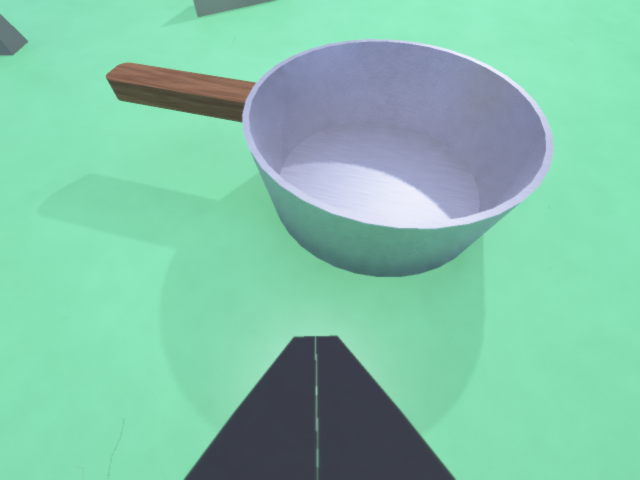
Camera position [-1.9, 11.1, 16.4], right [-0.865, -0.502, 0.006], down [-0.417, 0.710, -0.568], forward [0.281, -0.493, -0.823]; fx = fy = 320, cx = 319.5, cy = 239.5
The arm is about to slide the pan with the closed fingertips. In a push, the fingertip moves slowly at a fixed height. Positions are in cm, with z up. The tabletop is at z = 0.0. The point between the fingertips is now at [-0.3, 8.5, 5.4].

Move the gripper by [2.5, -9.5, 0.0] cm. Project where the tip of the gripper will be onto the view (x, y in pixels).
[368, 160]

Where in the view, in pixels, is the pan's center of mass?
[373, 161]

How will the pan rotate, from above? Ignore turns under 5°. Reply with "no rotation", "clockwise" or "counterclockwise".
no rotation

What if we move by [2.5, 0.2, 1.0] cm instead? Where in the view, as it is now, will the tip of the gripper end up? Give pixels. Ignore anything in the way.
[247, 309]

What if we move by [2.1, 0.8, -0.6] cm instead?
[254, 346]
